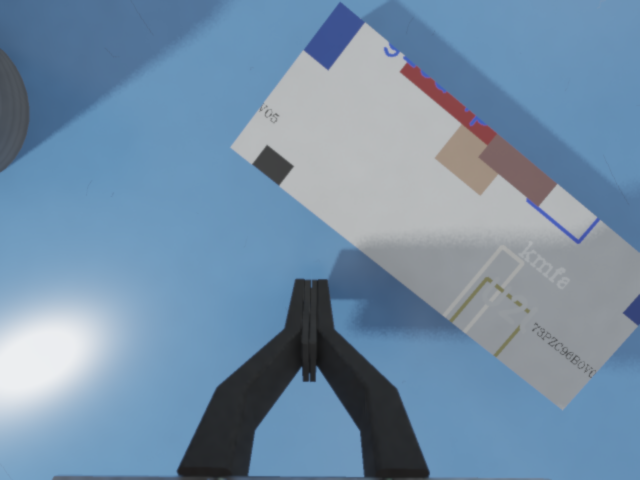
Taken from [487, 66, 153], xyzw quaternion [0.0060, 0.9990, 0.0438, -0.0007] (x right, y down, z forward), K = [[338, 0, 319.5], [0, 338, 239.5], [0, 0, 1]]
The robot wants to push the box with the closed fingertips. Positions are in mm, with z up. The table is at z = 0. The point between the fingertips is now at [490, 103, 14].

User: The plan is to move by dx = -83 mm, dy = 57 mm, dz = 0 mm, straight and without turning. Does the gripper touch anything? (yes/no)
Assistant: no
